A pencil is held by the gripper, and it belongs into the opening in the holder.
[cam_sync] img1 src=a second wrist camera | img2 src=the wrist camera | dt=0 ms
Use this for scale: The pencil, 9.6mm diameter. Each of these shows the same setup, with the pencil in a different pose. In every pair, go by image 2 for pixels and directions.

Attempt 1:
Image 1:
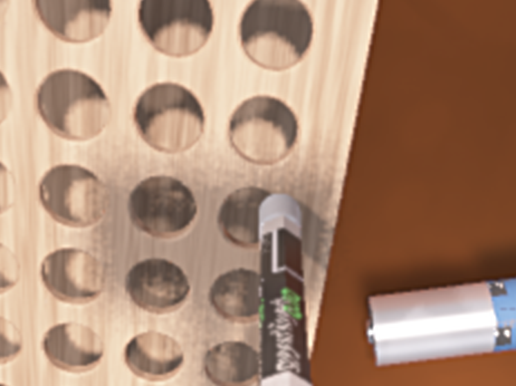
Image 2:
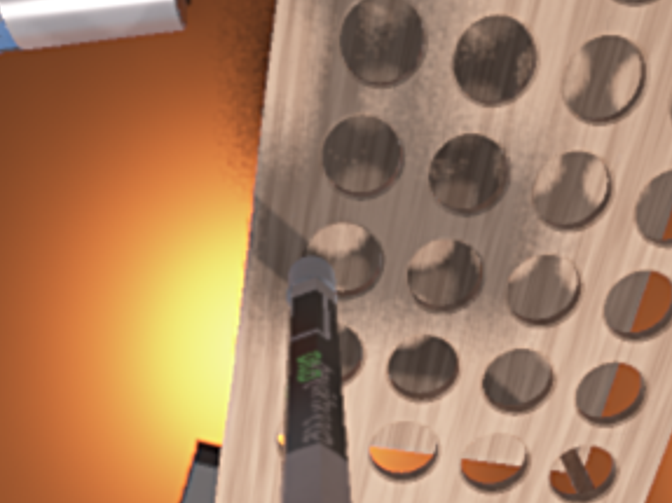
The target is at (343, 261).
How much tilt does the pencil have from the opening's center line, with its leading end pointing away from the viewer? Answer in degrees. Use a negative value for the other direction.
0

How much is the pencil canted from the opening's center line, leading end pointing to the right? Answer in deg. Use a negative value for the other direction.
0
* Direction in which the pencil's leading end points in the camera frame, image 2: [-0.03, -0.47, 0.88]
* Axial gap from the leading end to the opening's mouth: 1.4 mm

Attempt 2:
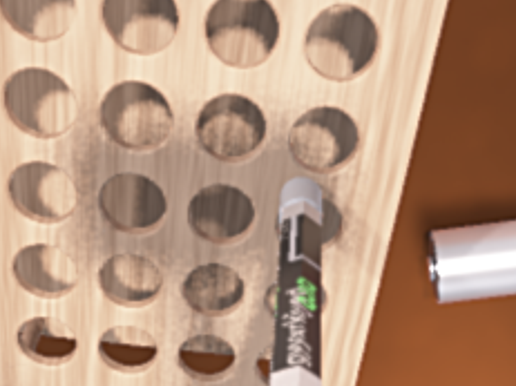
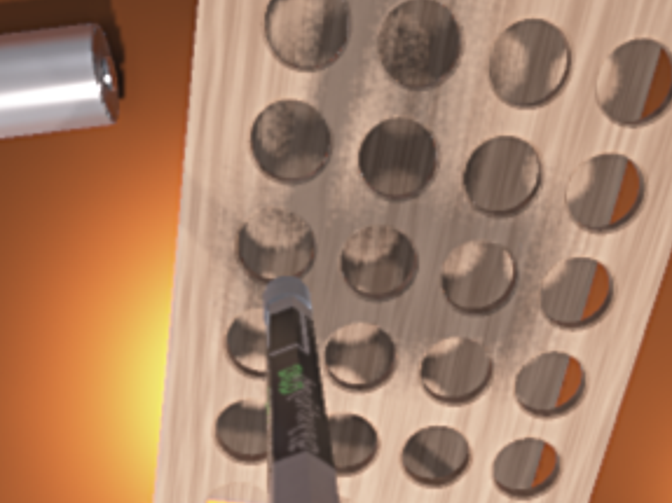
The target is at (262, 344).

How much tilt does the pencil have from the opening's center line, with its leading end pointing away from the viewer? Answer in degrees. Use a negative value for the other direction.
0

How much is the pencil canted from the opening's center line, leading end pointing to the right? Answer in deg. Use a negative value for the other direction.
-3
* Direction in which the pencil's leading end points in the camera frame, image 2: [-0.07, -0.44, 0.90]
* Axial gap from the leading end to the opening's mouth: 2.4 mm

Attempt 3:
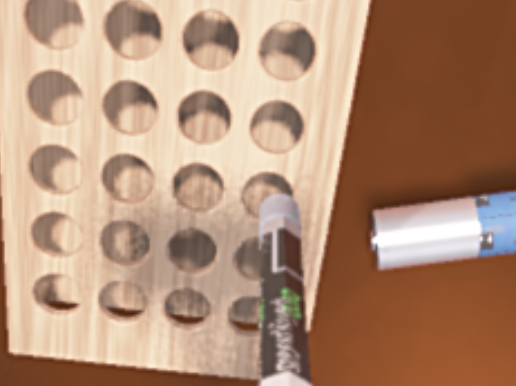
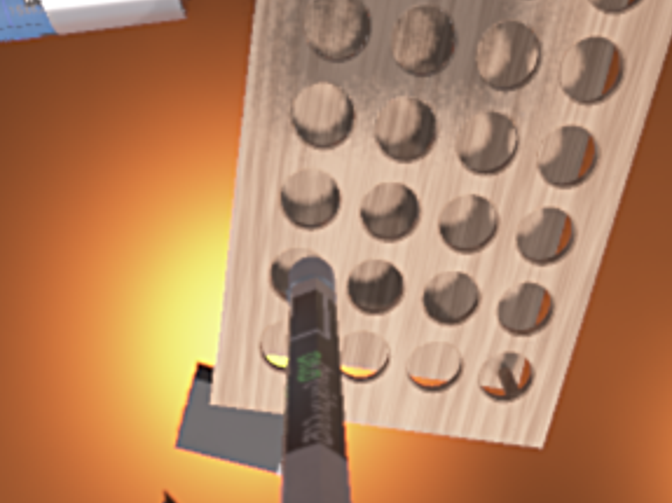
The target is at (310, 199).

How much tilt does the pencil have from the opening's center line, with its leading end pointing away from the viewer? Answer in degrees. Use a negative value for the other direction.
0

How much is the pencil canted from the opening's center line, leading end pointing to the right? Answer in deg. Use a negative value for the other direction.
0
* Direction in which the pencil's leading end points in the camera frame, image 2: [-0.03, -0.47, 0.88]
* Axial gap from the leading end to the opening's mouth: 59.2 mm

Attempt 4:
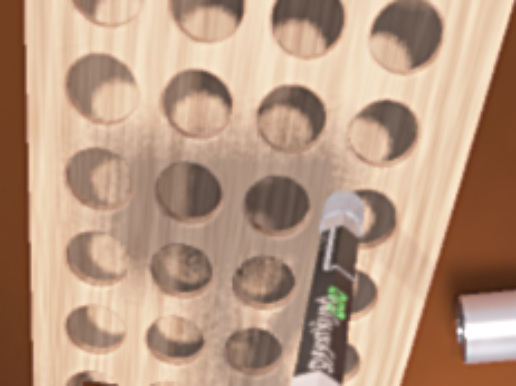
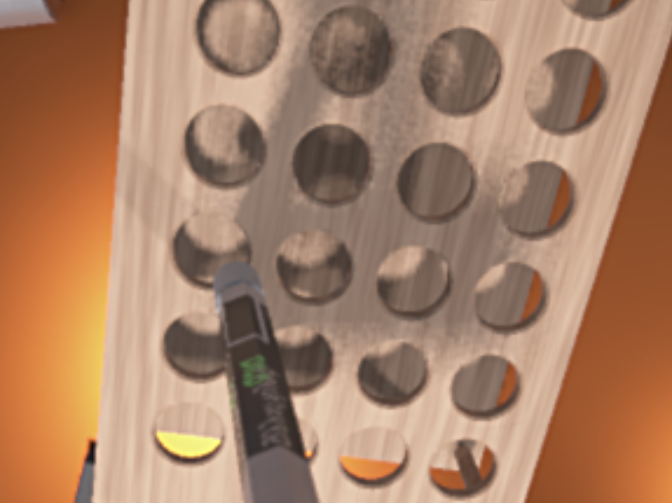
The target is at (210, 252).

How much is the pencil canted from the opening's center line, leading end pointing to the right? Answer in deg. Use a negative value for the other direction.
-6
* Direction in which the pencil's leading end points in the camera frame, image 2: [-0.16, -0.46, 0.87]
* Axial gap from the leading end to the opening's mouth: 3.9 mm
